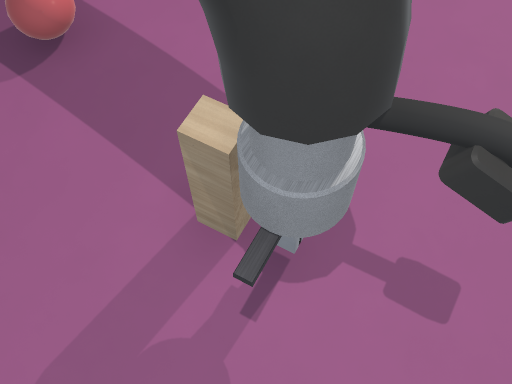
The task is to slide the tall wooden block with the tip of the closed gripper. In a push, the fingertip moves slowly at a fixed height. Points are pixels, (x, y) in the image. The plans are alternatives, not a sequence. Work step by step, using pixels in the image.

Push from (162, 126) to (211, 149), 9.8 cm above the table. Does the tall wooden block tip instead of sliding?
Center of mass: (221, 176)
The push is 9.8 cm up, and the edge of the base is 1.7 cm past the center of mass.
Tipping takes table friction over about 0.2, and most tables have more.
Answer: Yes

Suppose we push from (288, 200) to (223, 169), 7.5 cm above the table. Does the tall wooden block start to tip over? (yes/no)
Center of mass: (221, 176)
The push is 7.5 cm up, and the edge of the base is 1.7 cm past the center of mass.
Tipping takes table friction over about 0.2, and most tables have more.
Answer: yes
